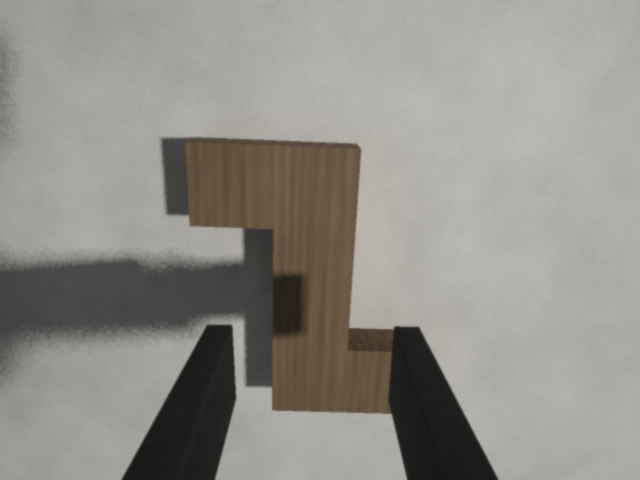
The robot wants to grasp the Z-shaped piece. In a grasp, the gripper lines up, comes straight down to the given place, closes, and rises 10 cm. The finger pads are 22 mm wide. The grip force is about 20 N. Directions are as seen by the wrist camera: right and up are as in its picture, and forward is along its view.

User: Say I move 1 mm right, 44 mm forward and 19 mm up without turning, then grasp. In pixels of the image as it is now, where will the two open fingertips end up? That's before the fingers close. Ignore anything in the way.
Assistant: (260, 275) and (372, 276)

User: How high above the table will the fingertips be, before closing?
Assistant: 7 mm

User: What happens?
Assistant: It's held firmly, and lifts cleanly.
